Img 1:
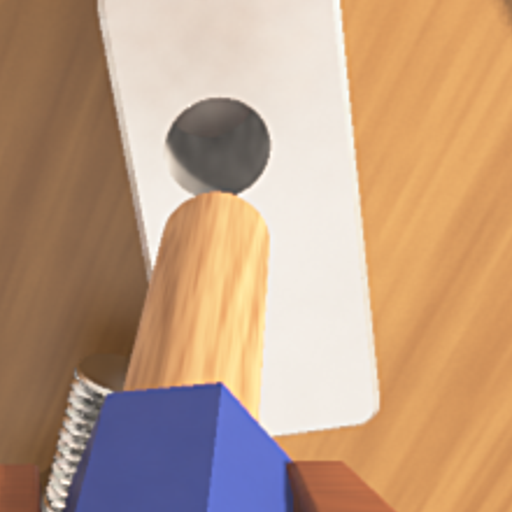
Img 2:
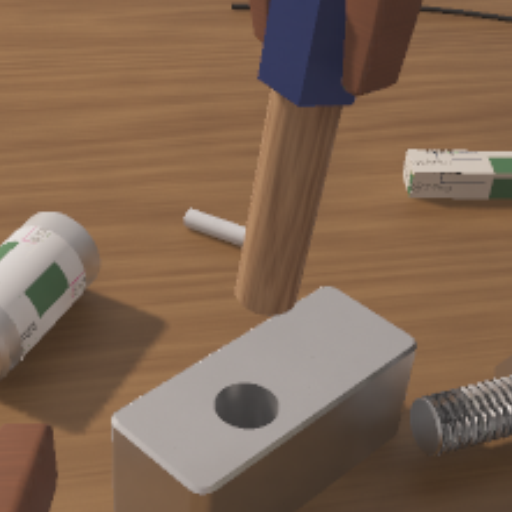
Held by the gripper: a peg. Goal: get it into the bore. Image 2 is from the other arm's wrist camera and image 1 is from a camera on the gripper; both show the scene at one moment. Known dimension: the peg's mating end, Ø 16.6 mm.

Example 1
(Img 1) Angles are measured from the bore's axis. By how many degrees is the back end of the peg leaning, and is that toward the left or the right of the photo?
6°, toward the left.
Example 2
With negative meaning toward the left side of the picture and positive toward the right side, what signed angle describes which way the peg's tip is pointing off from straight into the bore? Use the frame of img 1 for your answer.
+6°
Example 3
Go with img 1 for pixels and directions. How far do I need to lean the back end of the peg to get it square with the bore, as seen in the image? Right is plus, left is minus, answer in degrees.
6°
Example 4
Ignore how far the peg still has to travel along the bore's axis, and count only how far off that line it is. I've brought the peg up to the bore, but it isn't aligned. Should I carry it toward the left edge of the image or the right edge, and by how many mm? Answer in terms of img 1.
The right edge, 2.2 mm
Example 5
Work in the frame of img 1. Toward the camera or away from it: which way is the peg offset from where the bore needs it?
Away
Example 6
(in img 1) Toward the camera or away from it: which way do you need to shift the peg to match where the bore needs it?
Toward
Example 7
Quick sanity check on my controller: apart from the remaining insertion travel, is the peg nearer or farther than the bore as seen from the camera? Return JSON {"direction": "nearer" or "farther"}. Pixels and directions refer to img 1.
{"direction": "farther"}
